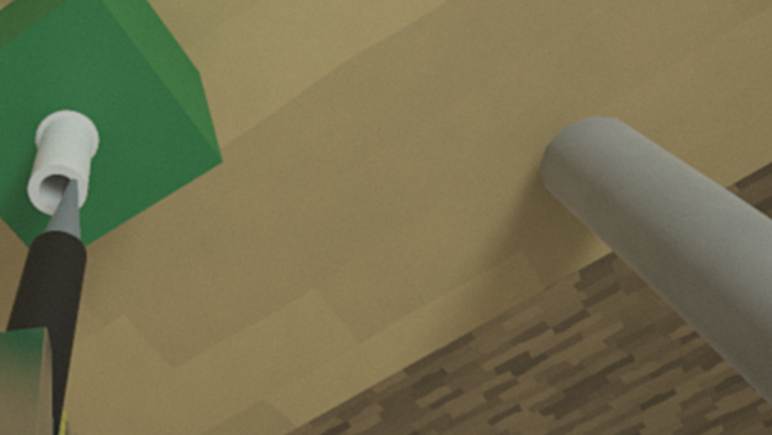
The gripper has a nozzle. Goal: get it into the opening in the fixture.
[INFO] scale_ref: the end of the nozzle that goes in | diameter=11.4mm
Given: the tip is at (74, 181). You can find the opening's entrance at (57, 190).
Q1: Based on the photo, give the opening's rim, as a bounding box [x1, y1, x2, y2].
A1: [38, 173, 76, 206]
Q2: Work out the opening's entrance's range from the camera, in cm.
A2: 21.8 cm
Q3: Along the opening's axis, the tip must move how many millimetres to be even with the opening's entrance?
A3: 6.6 mm
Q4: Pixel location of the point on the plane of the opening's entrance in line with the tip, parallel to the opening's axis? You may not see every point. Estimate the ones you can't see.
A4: (75, 170)
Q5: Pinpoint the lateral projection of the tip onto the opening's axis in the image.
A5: (55, 201)
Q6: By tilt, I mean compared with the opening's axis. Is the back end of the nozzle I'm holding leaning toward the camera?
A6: No.
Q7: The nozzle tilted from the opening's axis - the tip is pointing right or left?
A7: Right
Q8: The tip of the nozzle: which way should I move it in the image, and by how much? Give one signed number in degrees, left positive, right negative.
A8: 2.2°
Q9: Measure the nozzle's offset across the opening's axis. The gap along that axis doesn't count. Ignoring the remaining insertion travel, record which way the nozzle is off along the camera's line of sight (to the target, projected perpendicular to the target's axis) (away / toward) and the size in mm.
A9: Toward, 7.8 mm
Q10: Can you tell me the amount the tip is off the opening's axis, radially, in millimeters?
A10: 9.0
